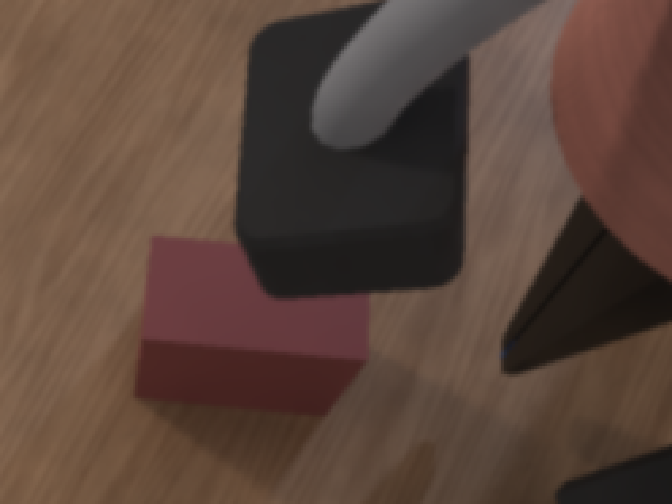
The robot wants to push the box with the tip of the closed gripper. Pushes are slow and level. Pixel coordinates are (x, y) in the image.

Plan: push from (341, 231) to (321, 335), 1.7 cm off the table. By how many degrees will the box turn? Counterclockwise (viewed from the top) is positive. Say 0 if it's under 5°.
-29
